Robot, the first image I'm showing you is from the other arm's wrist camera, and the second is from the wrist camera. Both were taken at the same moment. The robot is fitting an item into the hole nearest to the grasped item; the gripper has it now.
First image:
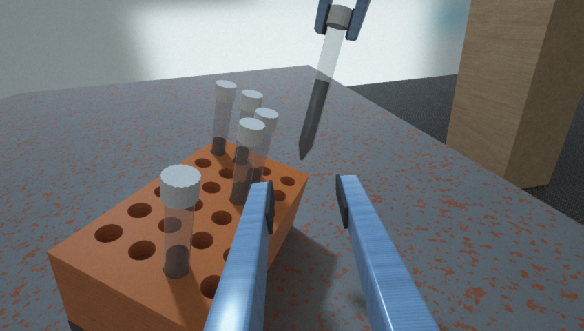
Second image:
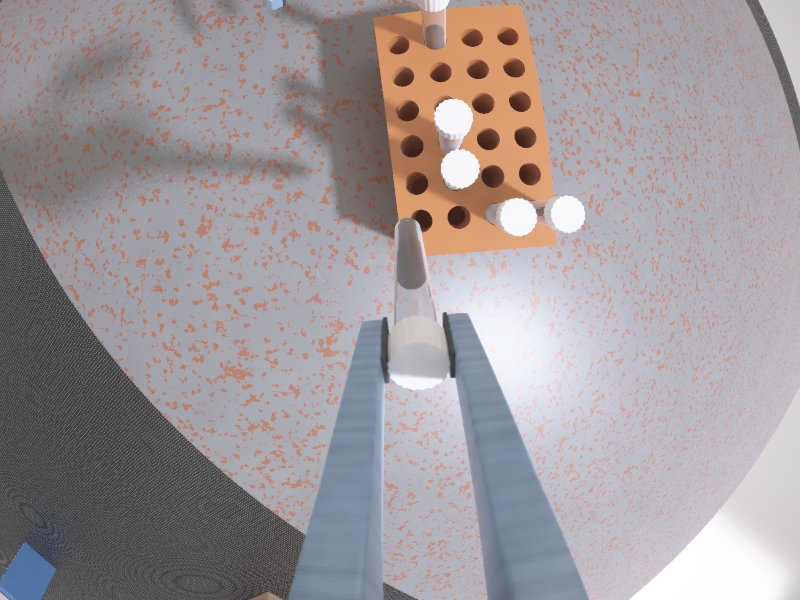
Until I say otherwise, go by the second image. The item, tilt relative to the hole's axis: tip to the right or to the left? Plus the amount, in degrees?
left, 7°

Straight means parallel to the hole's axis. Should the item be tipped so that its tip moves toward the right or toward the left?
Its tip should move toward the right.

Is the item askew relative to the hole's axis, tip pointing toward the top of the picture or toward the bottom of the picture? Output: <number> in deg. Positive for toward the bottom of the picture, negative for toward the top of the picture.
-16

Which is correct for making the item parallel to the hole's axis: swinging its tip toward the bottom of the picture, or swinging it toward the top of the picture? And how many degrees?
down, 16°

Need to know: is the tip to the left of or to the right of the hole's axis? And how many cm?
left, 0.54 cm

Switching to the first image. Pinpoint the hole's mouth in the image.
(287, 181)

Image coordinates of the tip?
(301, 159)

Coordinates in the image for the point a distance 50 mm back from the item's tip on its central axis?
(320, 89)

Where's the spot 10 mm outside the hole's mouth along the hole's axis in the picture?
(290, 170)

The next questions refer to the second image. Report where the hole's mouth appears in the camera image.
(420, 221)

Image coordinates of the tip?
(406, 222)

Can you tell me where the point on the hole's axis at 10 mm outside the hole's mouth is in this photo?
(419, 221)

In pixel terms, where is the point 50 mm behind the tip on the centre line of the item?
(411, 268)

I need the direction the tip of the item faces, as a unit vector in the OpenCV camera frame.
[-0.01, -0.51, 0.86]

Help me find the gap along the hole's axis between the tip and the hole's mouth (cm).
2.25 cm

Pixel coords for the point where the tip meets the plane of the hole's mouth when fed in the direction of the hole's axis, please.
(410, 220)

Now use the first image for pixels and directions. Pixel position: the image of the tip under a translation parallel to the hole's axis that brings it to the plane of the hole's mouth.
(293, 184)

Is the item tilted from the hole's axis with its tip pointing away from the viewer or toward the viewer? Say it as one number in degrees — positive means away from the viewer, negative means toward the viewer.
-18

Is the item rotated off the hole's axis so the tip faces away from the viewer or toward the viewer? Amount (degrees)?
toward, 18°

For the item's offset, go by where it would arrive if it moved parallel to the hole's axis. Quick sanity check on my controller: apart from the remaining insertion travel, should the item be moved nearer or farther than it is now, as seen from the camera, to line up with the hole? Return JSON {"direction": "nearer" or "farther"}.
{"direction": "farther"}
